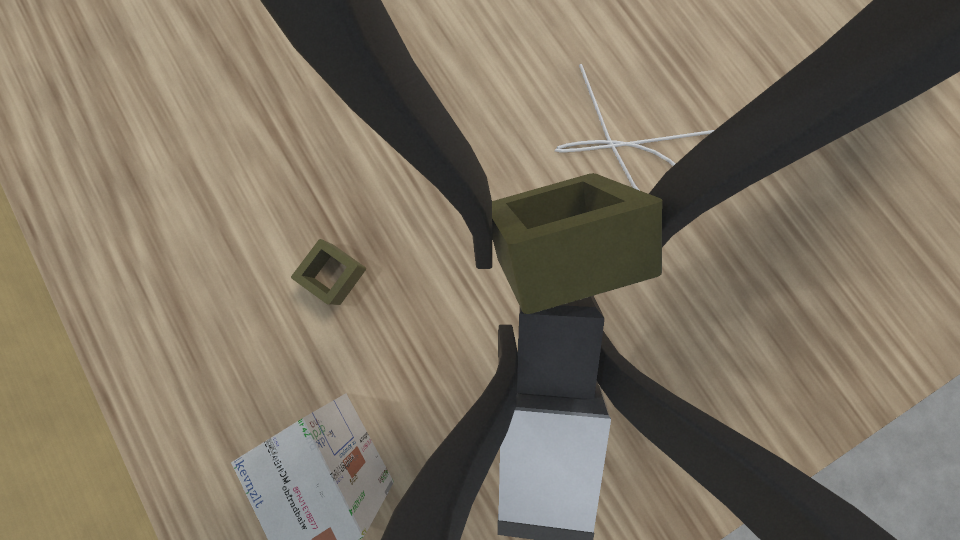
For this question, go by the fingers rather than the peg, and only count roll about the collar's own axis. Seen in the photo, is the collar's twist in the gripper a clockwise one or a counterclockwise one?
It's a counterclockwise twist.
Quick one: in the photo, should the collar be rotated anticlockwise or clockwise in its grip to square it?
It should be rotated clockwise in its grip.
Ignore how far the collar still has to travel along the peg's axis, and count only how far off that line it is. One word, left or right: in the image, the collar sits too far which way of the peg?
right
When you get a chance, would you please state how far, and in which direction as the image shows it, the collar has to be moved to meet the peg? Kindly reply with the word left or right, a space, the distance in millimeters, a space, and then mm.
left 1.8 mm
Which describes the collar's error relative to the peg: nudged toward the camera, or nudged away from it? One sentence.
It's nudged toward the camera.
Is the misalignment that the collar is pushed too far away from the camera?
No
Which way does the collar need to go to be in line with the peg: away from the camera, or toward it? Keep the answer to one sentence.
It needs to go away from the camera.
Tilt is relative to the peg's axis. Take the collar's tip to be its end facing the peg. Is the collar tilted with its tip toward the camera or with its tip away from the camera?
It's tilted 12° with its tip away from the camera.
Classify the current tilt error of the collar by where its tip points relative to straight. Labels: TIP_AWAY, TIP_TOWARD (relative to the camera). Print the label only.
TIP_AWAY
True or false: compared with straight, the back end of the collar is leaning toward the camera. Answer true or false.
true
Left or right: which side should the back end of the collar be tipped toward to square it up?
Right
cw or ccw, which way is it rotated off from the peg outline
ccw
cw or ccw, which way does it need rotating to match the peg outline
cw
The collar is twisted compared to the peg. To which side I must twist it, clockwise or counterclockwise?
Clockwise
